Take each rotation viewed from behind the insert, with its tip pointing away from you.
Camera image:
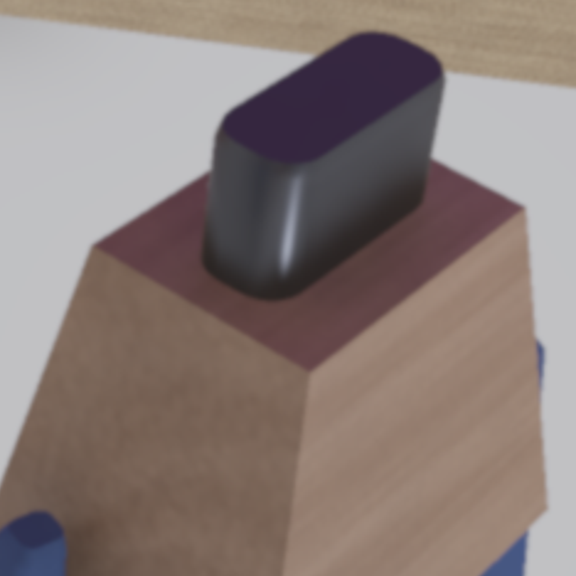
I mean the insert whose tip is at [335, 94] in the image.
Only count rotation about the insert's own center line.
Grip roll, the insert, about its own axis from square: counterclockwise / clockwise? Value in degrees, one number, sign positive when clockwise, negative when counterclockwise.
16
